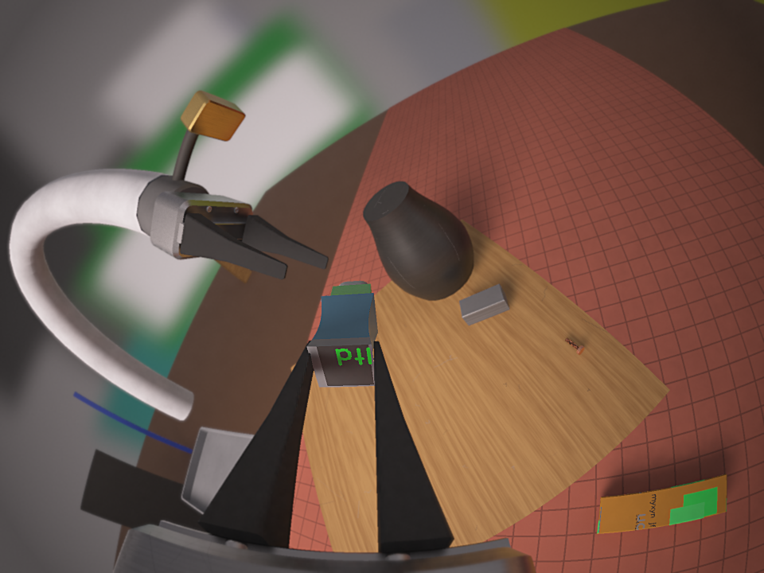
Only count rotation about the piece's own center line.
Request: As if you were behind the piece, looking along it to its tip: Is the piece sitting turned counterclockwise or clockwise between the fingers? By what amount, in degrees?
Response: 5 deg counterclockwise
